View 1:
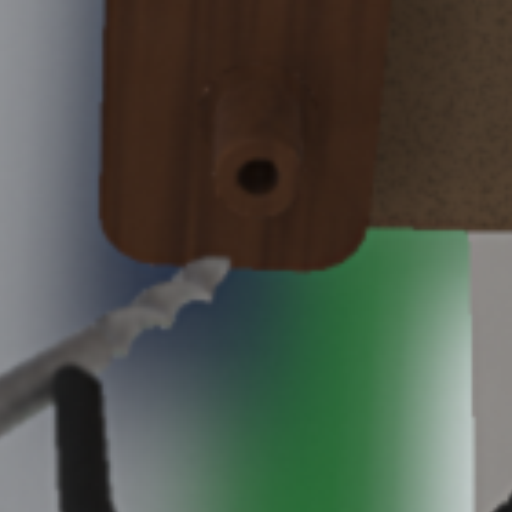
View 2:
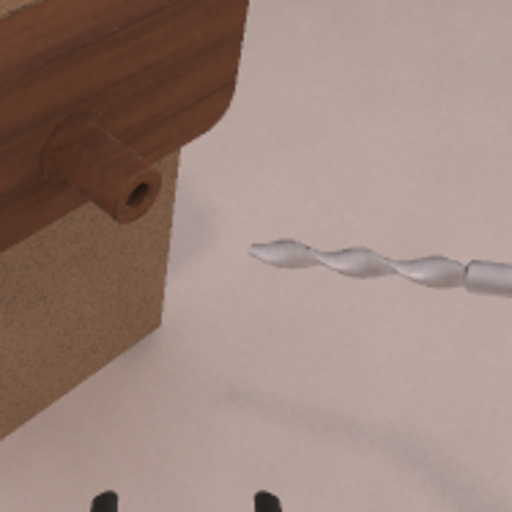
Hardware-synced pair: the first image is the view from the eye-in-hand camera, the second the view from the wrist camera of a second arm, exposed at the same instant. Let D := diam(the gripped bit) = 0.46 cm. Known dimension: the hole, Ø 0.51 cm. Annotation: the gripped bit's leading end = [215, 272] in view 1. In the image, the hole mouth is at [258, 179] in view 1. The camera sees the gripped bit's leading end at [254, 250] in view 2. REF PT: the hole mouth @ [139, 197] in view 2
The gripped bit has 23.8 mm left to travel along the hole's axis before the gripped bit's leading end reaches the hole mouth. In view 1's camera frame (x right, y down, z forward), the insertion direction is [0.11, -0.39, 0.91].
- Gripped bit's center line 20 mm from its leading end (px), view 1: [144, 317]
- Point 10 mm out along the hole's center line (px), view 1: [259, 221]
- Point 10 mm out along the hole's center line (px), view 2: [181, 229]
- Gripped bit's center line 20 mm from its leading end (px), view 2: [379, 265]
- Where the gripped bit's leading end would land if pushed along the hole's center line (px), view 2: [147, 170]
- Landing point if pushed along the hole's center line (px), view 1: [217, 166]
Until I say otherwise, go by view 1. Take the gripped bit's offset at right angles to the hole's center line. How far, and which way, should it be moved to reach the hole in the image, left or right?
5 mm right
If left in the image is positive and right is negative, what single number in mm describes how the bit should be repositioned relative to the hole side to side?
-5 mm
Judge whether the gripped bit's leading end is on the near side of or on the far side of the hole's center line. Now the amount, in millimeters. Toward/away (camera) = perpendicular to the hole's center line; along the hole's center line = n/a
2 mm to the near side
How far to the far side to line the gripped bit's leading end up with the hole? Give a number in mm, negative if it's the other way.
+2
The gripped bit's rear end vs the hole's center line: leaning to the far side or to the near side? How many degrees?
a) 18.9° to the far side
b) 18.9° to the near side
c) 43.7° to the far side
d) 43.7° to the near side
b
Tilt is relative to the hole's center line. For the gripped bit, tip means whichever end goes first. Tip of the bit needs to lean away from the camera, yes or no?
No
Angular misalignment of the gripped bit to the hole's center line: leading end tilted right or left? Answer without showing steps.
Right
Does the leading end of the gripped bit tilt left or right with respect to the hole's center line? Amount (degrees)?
19.8° right
